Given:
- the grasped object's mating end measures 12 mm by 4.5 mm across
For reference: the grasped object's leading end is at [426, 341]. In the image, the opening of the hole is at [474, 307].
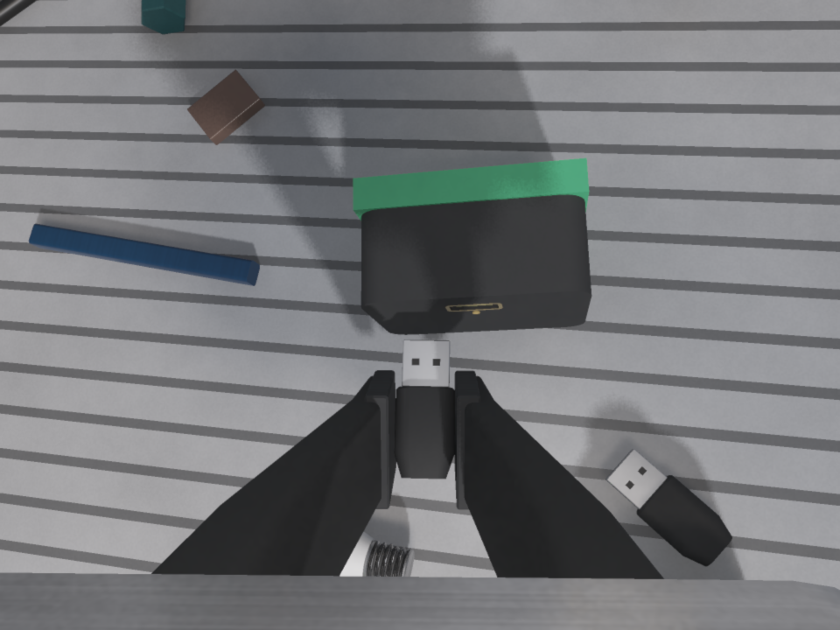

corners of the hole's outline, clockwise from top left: [448, 306], [497, 303], [499, 308], [451, 310]
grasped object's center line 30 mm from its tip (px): [424, 460]
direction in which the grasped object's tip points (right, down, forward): [0.02, -0.97, 0.22]
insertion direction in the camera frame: [-0.02, -0.98, 0.22]
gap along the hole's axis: 9.2 mm
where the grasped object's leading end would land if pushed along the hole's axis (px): [426, 306]
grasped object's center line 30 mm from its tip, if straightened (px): [429, 460]
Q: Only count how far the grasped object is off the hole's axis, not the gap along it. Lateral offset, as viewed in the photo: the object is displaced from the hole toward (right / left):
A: Left
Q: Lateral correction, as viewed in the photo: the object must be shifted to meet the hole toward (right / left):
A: Right
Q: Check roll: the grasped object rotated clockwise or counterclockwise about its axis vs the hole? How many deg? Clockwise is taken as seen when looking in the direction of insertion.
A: clockwise, 8 degrees
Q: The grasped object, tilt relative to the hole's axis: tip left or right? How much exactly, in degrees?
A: right, 2 degrees
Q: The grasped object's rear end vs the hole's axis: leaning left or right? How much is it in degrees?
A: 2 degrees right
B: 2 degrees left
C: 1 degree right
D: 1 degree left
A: B
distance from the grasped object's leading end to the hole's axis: 12.8 mm
